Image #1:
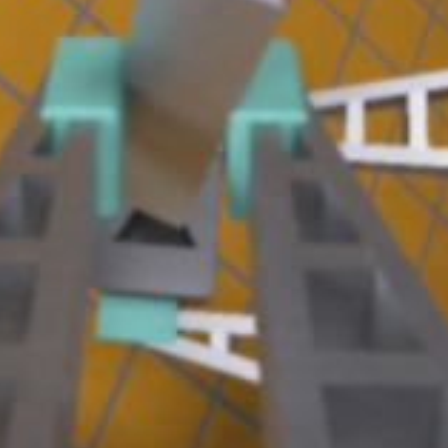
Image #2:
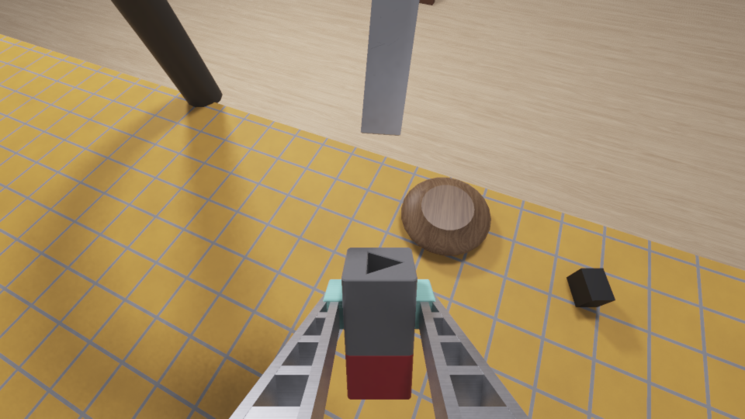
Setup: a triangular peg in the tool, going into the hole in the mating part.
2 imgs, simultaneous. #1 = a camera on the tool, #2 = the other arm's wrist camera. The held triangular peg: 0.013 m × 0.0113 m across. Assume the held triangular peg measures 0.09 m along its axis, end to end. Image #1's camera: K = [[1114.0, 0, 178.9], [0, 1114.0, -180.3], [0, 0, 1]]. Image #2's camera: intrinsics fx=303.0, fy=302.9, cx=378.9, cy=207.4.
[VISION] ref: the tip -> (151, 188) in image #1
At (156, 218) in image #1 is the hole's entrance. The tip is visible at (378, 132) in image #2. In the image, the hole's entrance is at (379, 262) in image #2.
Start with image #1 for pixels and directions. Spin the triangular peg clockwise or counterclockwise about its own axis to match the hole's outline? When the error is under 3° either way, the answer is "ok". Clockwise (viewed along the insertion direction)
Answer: Counterclockwise
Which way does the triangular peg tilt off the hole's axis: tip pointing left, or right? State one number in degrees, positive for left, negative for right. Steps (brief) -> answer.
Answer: Tip at (151, 188)
50 mm back along its center line: (183, 87)
If it were straight, that would be at (144, 132)
The difference has a component of 38.6 px right
At about 8.68 px/mm, that's 38.6 / 8.68 = 4.4 mm
Its back end leans asin(4.4 / 50) = 5° that way, so its tip points left
=> 5
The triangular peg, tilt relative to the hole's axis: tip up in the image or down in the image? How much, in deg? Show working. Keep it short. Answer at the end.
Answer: Tip at (151, 188)
50 mm back along its center line: (183, 87)
If it were straight, that would be at (144, 132)
The difference has a component of 46.1 px up in the image
At about 8.81 px/mm, that's 46.1 / 8.81 = 5.2 mm
Its back end leans asin(5.2 / 50) = 6° that way, so its tip points down in the image
=> 6° down
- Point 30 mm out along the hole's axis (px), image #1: (154, 200)
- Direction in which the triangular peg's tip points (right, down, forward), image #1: [-0.10, 0.52, 0.85]
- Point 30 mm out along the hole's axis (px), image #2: (379, 187)
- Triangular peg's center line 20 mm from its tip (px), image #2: (385, 65)
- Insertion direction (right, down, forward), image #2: [0.00, 0.93, 0.36]
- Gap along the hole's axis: 48.8 mm
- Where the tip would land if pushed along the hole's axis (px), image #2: (378, 261)
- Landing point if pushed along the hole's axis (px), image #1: (155, 220)
